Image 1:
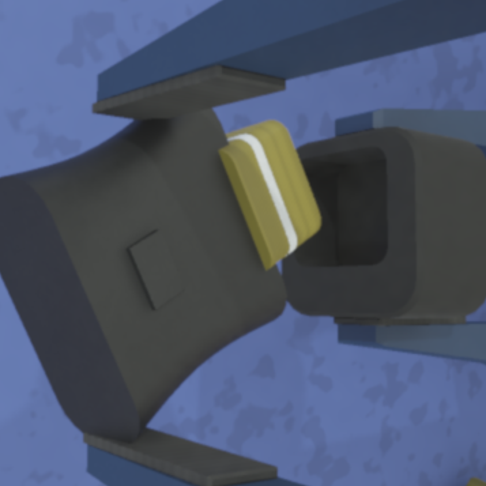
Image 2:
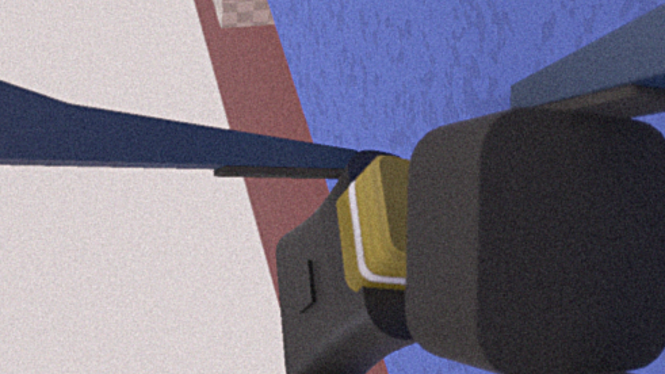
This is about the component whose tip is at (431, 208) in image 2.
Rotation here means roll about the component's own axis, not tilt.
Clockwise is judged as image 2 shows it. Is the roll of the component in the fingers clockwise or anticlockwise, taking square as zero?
Clockwise

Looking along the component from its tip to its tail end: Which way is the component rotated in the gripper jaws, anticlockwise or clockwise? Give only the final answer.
Clockwise

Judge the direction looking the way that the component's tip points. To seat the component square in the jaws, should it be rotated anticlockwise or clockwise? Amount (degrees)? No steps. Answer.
8° clockwise

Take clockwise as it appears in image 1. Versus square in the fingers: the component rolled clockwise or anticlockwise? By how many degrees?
8° anticlockwise
